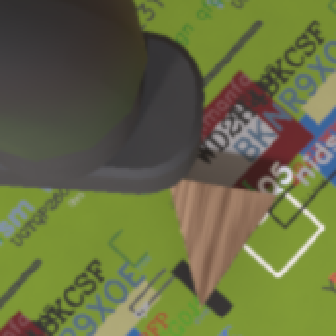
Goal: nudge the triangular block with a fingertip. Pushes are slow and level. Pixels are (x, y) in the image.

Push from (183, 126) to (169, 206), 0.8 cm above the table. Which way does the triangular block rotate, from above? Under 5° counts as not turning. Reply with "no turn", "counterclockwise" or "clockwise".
counterclockwise
